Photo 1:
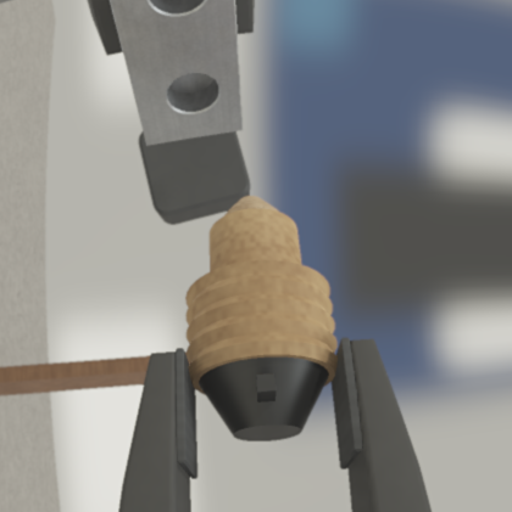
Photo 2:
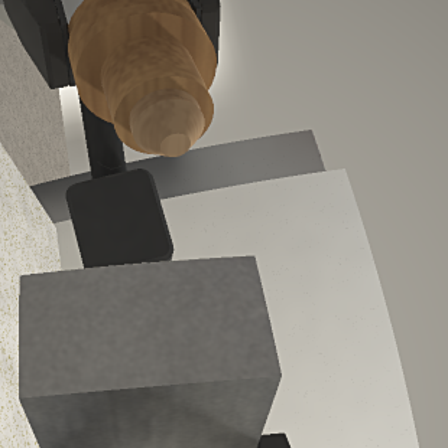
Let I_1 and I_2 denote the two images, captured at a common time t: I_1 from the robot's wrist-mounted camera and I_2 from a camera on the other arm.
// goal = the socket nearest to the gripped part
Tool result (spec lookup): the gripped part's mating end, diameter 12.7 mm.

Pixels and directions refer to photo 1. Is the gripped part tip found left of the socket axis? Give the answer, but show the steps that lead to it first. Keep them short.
Tip at x=250, y=203, socket at x=193, y=94
Gap along the axis ≈ 37.9 mm
Pushed straight in, it lands at x=224, y=89
Its miss has a component of 31.5 px right
Scale that way ≈ 3.99 px/mm
Offset = 31.5 / 3.99 = 7.9 mm
Final answer: no
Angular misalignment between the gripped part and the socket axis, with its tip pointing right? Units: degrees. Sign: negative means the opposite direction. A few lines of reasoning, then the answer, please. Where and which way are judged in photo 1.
Tip at x=250, y=203
30 mm back along its center line: x=260, y=333
If it were straight, that would be at x=277, y=331
The difference has a component of 17.3 px left
At about 5.43 px/mm, that's 17.3 / 5.43 = 3.2 mm
Its rear end leans asin(3.2 / 30) = 6° that way, so its tip points right
Final answer: 6
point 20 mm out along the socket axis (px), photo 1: x=202, y=148
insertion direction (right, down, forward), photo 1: [-0.15, -0.91, 0.39]
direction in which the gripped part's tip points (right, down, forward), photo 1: [-0.04, -0.92, 0.39]
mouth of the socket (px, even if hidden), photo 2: x=151, y=336
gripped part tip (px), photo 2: x=175, y=145
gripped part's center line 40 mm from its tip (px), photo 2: x=129, y=30
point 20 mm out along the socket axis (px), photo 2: x=138, y=225
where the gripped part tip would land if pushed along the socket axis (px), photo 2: x=210, y=331
